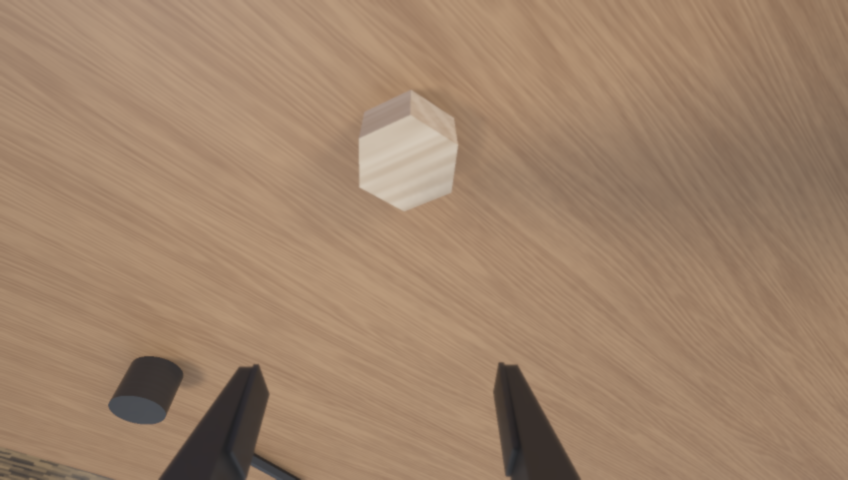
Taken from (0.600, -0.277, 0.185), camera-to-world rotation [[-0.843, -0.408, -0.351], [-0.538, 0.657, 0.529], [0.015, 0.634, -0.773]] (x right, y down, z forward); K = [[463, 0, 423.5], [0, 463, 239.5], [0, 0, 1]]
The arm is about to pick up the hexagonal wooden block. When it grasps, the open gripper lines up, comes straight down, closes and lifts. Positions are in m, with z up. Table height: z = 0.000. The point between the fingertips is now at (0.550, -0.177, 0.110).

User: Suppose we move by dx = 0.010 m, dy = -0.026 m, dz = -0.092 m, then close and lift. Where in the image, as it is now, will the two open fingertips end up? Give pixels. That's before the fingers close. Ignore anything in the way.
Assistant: (323, 135) and (485, 135)

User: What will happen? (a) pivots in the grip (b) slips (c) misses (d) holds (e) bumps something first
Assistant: d
